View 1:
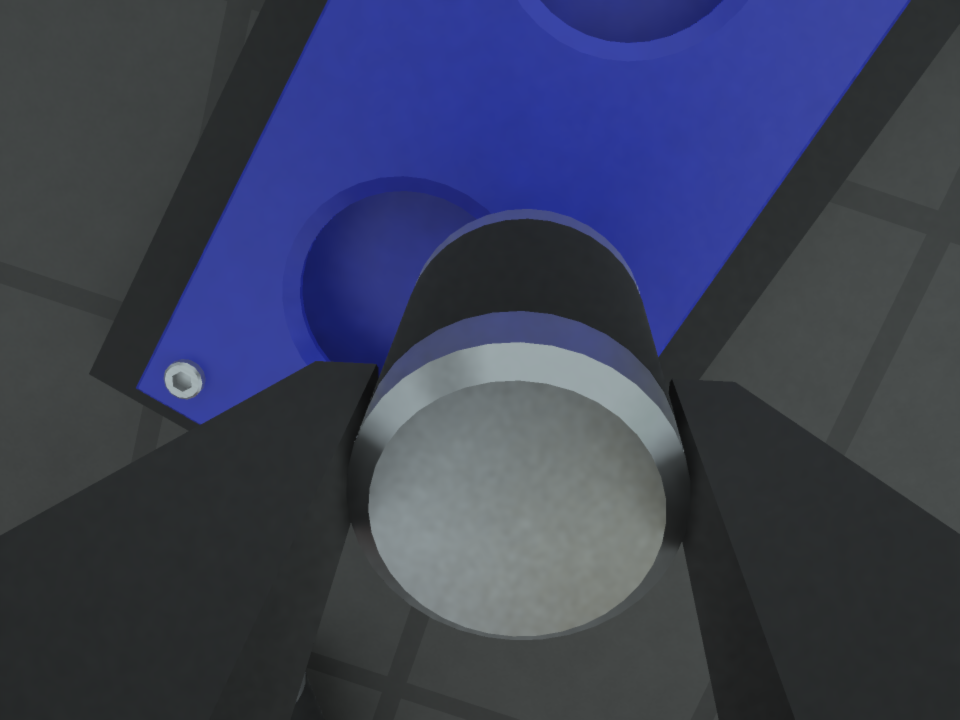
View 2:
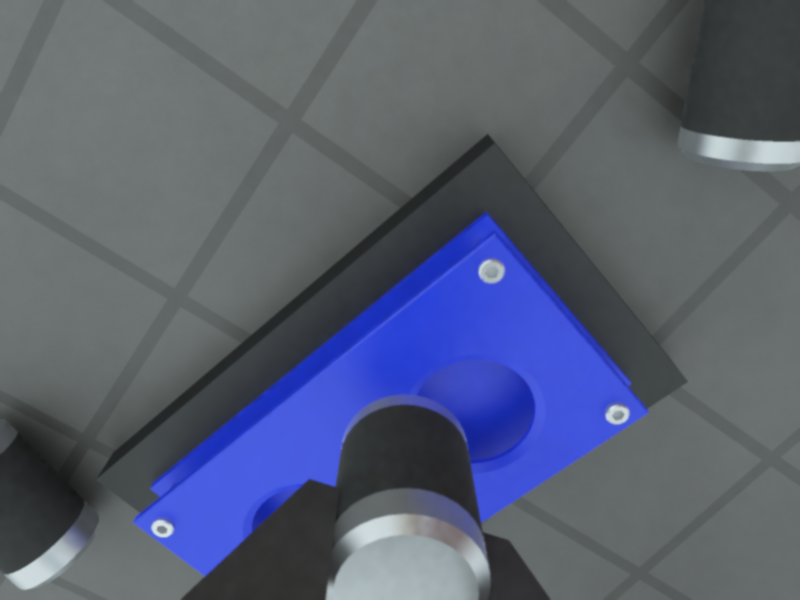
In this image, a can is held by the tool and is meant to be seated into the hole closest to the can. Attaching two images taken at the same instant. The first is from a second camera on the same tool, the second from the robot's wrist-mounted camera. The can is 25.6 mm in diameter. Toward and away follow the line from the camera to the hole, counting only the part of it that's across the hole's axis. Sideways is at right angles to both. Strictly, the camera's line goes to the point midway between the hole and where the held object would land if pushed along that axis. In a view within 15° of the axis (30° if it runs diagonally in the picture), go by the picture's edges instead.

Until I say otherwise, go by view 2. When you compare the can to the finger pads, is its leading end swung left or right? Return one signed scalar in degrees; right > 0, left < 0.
0
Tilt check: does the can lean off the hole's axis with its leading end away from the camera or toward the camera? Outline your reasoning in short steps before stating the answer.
Leading end at [404, 445]
30 mm back along its center line: [405, 543]
If it were straight, that would be at [406, 554]
The difference has a component of 11.3 px toward the camera
At about 4.64 px/mm, that's 11.3 / 4.64 = 2.4 mm
Its back end leans asin(2.4 / 30) = 5° that way, so its leading end points away from the camera
=> away
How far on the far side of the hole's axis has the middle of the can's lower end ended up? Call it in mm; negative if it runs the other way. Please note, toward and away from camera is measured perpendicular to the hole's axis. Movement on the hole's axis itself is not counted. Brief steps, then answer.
View 2: leading end at [404, 445], hole at [474, 416]
View 1: leading end at [525, 316], hole at [404, 302]
Let g be the gap along the axis, d the offset away from view 2's camera, and s the offset to the right in view 2
s ≈ -15.8 mm
In view 2 it looks 3.3 mm out along the axis: 0.56 g + 0.82 d + 0.07 s = 3.3
In view 1 it looks -5.9 mm out along the axis: 0.31 g - 0.52 d + 0.79 s = -5.9
Solving: g = 14.1 mm, d = -4.3 mm
=> -4.3
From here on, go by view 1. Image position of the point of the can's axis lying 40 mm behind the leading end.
[516, 506]
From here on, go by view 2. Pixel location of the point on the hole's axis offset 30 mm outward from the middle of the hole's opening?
[491, 507]
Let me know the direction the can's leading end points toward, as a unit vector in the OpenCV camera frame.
[0.00, -0.33, 0.94]
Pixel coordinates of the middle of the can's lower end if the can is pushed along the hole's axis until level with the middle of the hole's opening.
[403, 407]
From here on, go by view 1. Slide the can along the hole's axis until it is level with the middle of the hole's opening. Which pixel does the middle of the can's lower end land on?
[531, 285]
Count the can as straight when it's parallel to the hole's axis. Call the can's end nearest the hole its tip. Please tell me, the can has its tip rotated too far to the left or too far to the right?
Too far to the left.
